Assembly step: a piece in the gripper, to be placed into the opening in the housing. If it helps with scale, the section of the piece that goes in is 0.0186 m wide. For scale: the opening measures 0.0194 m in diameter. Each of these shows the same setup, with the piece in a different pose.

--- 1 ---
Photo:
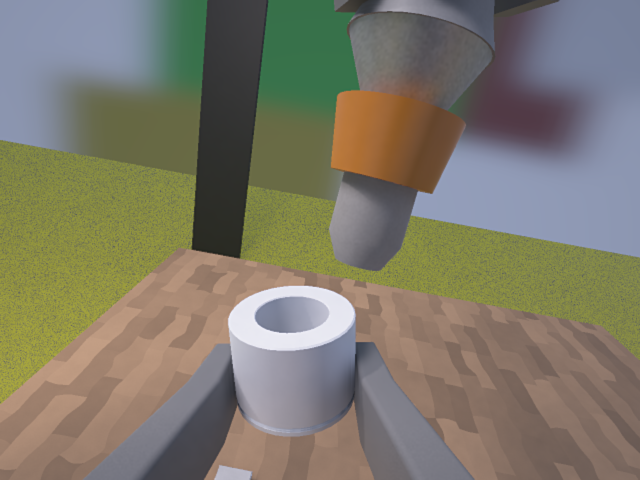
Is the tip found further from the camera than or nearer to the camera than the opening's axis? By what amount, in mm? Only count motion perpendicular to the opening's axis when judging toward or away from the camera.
1.7 mm further

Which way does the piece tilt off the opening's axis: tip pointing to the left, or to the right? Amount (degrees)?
16° left

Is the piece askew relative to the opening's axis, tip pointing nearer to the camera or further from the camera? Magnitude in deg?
10° nearer

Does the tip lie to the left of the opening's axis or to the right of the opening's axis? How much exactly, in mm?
17.2 mm right

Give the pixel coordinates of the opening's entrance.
[292, 312]

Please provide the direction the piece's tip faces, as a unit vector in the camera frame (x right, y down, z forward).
[-0.25, 0.96, 0.15]

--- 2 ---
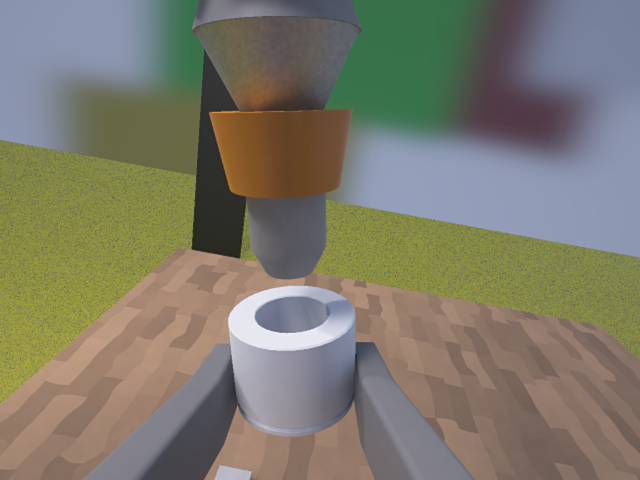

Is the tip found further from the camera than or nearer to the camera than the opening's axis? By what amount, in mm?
0.0 mm

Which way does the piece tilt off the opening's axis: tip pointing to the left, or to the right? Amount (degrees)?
0°

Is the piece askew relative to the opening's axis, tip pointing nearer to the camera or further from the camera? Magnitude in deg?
0°

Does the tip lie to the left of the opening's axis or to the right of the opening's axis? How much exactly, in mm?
0.0 mm

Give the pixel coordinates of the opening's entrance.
[292, 312]

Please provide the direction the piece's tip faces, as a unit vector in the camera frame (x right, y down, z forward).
[0.02, 0.95, 0.32]

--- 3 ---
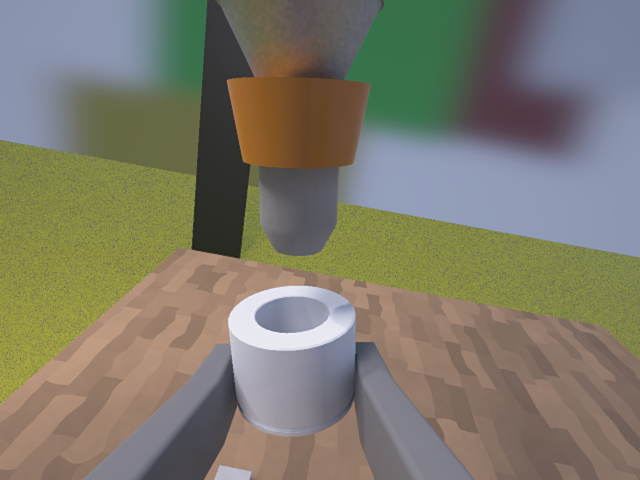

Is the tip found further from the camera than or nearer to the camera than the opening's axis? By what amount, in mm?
0.4 mm further

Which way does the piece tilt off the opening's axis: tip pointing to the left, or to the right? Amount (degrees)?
3° left

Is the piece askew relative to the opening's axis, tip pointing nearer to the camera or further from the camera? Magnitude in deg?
1° nearer

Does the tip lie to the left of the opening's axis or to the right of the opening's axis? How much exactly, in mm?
2.3 mm right

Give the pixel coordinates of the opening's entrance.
[292, 312]

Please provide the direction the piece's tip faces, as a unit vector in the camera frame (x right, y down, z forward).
[-0.02, 0.95, 0.30]

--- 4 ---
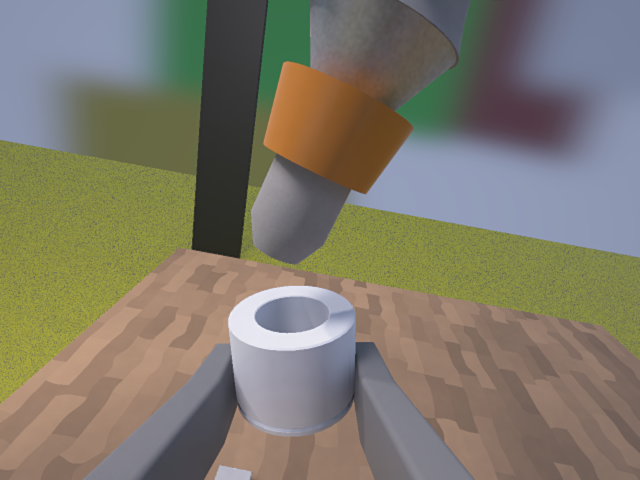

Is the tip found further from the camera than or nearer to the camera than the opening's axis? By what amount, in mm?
3.8 mm nearer

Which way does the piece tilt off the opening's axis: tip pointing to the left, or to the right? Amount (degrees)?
27° left

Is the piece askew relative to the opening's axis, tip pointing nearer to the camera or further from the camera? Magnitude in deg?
2° nearer

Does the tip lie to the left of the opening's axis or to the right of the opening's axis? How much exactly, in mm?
3.0 mm left

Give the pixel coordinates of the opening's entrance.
[292, 312]

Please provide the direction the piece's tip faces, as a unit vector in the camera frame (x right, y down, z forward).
[-0.43, 0.88, 0.21]

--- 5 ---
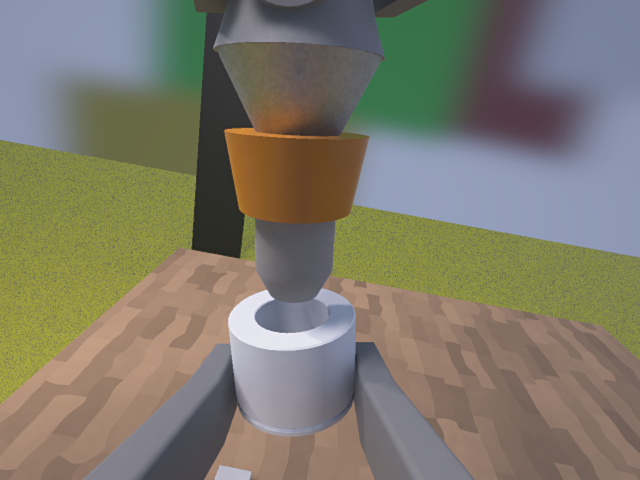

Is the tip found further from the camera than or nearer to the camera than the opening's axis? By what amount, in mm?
3.4 mm nearer

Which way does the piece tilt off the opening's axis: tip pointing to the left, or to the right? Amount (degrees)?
4° left

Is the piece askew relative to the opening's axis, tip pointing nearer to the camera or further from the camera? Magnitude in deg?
0°

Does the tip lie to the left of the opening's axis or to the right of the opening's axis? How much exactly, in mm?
0.5 mm right

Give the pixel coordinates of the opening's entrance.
[292, 312]

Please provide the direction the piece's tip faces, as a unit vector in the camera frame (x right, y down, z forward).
[-0.05, 0.95, 0.31]

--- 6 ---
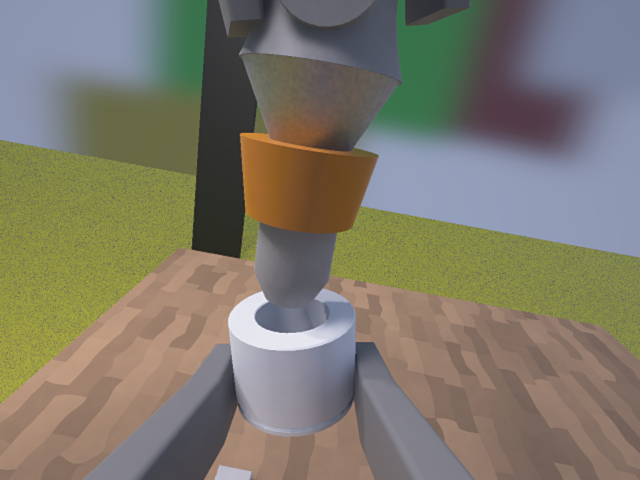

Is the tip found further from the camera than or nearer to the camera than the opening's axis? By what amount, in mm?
1.9 mm nearer

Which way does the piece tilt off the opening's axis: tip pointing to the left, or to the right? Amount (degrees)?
10° left

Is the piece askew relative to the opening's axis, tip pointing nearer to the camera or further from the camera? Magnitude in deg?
1° nearer

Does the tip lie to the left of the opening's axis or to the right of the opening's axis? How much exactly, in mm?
0.8 mm left

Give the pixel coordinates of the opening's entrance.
[292, 312]

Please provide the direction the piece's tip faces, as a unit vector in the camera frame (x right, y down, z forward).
[-0.15, 0.94, 0.29]
